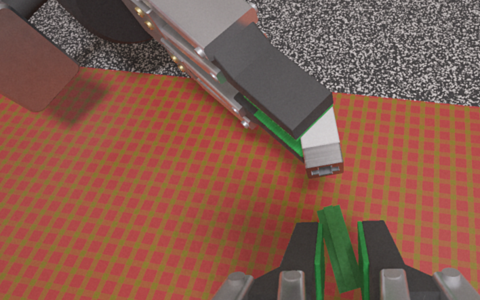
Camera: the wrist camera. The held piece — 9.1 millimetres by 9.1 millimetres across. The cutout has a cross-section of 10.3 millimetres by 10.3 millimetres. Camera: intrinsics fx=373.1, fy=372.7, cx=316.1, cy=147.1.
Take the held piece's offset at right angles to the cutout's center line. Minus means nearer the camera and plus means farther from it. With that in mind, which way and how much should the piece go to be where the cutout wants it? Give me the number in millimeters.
-3.1 mm
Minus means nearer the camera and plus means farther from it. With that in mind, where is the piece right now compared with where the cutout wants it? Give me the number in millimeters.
+3.1 mm
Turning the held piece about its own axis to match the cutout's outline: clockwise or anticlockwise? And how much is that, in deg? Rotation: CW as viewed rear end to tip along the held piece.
0.0 degrees
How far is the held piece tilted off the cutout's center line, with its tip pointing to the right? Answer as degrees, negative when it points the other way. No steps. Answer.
-6.3
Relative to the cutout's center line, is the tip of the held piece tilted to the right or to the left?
left
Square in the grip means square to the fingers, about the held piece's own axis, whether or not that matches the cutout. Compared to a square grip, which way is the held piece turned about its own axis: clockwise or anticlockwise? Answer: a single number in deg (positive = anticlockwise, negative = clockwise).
0.1
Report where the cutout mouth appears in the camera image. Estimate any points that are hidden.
(325, 170)
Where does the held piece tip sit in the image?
(328, 208)
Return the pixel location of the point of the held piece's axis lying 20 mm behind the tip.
(343, 261)
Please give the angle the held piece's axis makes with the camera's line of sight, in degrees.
77.6
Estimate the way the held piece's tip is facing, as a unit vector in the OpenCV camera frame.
[-0.27, -0.89, 0.37]
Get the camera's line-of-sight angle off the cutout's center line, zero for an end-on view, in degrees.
72.6
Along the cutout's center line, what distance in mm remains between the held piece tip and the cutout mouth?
14.1 mm
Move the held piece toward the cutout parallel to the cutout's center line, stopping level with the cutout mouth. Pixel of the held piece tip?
(322, 173)
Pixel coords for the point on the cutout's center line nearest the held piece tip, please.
(331, 206)
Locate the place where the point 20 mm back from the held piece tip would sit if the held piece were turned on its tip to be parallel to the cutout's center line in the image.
(337, 262)
